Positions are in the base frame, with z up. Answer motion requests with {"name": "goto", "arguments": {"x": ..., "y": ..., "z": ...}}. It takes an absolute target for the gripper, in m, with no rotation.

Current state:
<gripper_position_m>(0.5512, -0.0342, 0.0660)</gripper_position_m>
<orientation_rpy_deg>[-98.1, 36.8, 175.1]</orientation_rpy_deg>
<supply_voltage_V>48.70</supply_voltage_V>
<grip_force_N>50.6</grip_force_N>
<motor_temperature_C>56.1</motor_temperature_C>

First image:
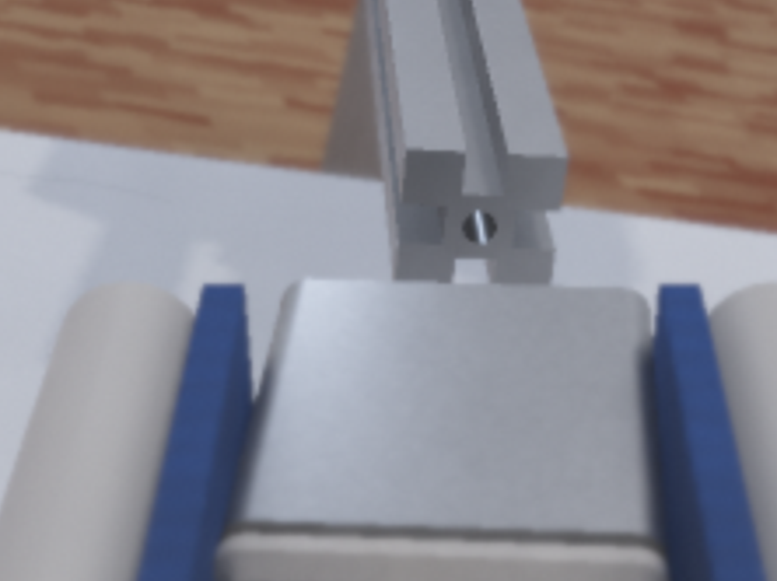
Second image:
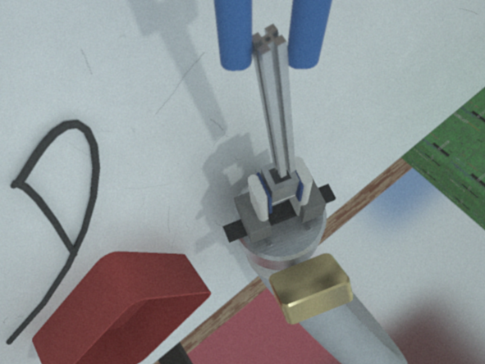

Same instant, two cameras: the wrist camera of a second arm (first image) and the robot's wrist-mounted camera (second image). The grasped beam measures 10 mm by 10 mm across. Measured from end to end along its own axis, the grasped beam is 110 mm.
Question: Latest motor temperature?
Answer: 56.1 C
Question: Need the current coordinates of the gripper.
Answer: (0.5512, -0.0342, 0.0660)
